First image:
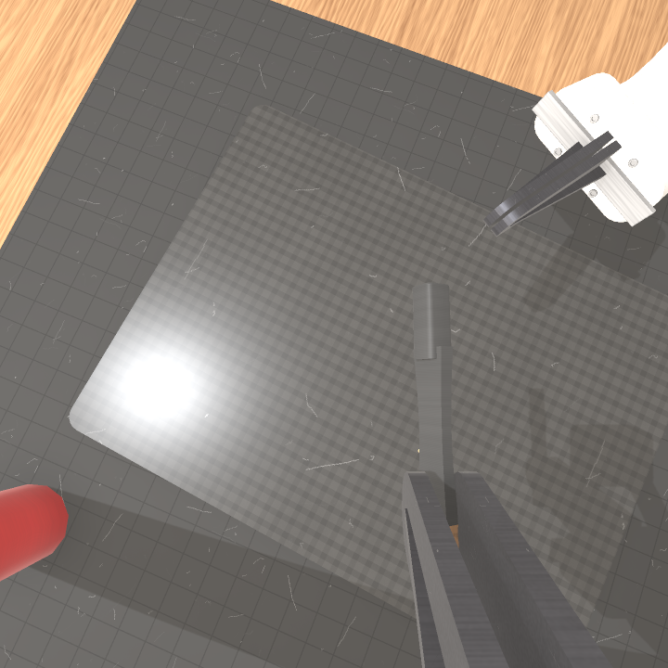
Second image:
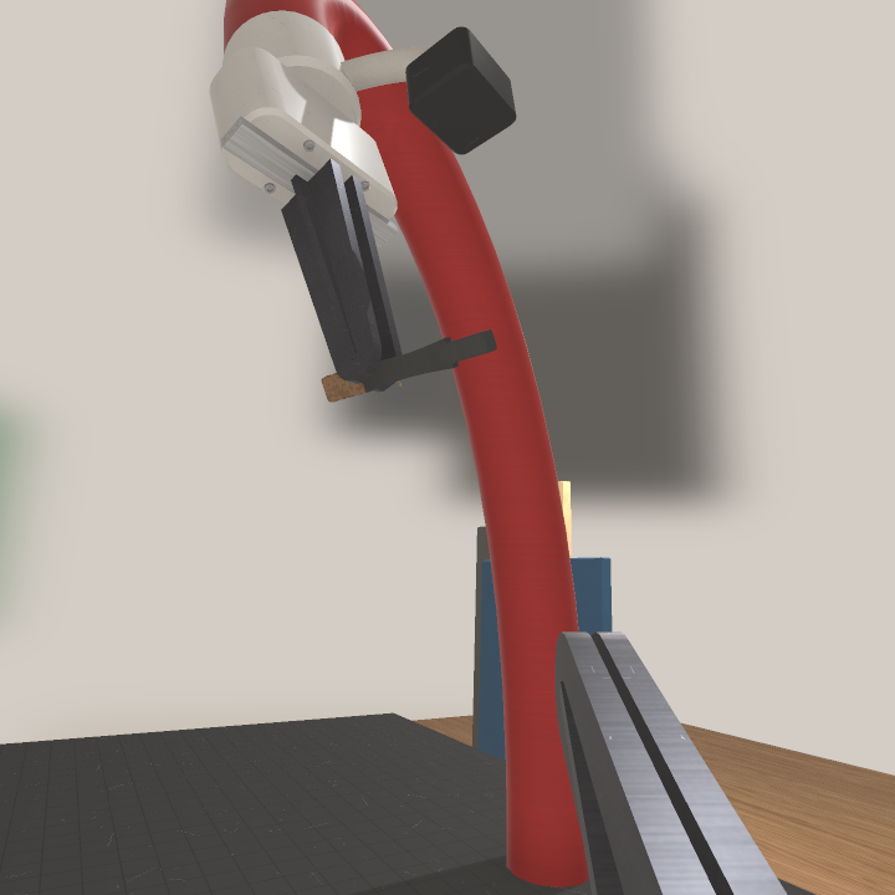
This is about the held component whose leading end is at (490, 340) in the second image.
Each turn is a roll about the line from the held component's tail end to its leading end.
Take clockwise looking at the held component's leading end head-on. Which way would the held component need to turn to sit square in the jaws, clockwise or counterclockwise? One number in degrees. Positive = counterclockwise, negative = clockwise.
-28
